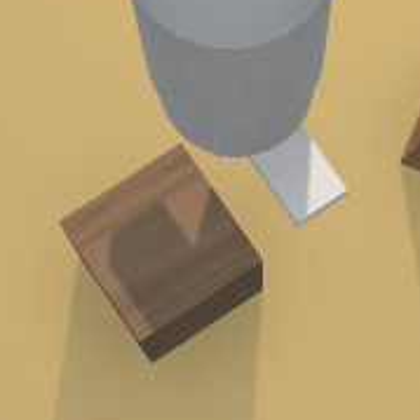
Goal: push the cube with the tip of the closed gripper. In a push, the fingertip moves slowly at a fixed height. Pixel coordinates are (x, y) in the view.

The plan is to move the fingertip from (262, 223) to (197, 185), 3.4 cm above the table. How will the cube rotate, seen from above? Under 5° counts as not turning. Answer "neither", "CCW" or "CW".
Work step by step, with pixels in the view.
In the view, it goes mostly left.
The center of mass is at (165, 257).
The push's line passes above the center of mass.
Pushing left, above the center of mass, turns it counterclockwise.
Answer: CCW
